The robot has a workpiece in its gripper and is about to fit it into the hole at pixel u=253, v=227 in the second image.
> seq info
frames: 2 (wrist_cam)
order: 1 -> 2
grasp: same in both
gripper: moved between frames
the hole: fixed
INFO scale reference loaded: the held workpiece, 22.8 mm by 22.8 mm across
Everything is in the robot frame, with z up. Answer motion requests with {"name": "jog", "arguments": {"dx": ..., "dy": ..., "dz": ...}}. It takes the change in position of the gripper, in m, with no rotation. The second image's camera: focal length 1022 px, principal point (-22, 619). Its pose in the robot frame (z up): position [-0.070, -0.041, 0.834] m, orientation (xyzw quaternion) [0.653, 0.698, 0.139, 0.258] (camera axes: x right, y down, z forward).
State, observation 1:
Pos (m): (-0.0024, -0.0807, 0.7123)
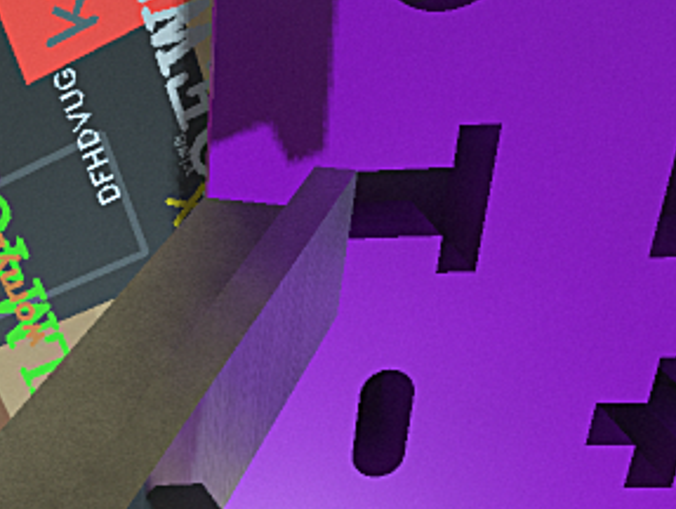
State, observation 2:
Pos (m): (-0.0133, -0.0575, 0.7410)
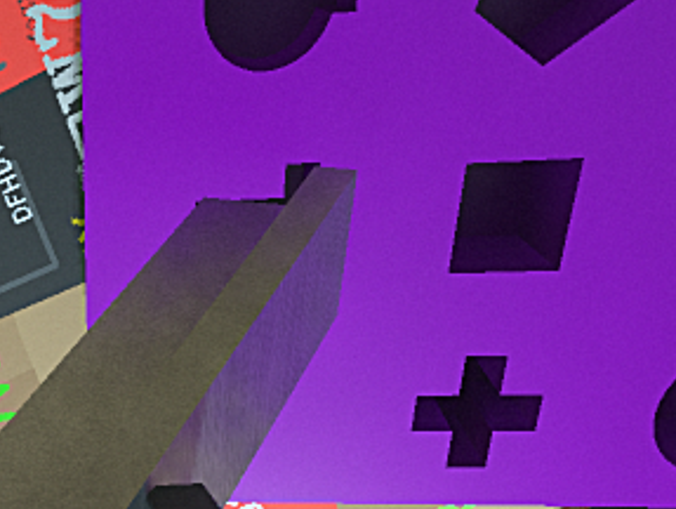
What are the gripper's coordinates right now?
(-0.0133, -0.0575, 0.7410)
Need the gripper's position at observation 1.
(-0.0024, -0.0807, 0.7123)
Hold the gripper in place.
{"name": "jog", "arguments": {"dx": 0.0000, "dy": 0.0000, "dz": 0.0000}}
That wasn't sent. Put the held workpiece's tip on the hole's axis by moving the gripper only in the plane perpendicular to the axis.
{"name": "jog", "arguments": {"dx": 0.0082, "dy": 0.0005, "dz": 0.0000}}
